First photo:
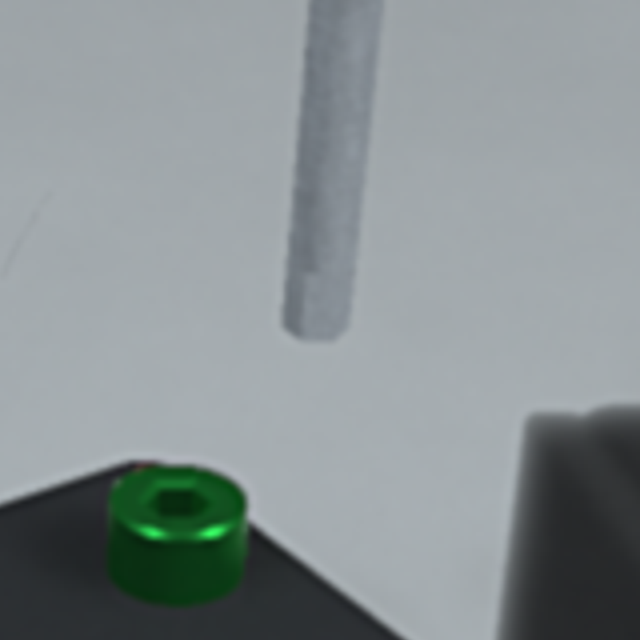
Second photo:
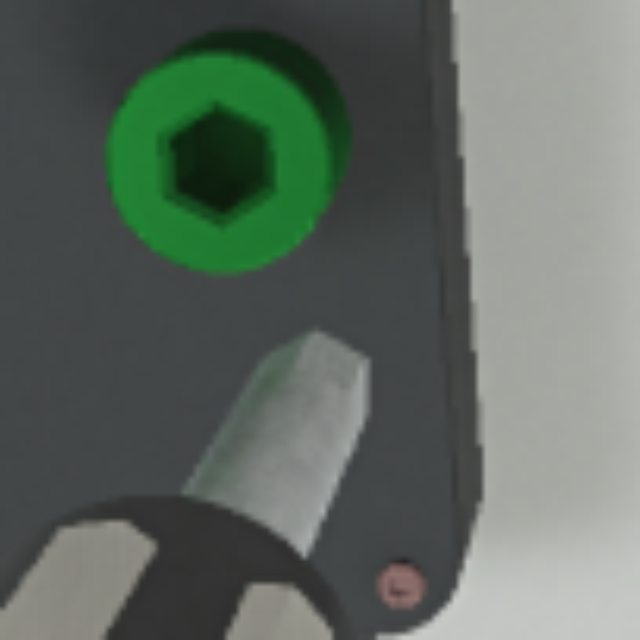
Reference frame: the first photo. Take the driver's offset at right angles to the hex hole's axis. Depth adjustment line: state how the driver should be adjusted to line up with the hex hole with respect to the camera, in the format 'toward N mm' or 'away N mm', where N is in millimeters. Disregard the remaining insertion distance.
away 1 mm

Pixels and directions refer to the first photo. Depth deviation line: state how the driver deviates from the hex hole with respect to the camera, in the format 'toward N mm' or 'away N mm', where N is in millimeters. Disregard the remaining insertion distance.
toward 1 mm

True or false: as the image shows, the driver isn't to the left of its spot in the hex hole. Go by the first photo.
True

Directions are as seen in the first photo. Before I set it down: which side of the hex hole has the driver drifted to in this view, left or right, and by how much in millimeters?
Right, 16 millimeters
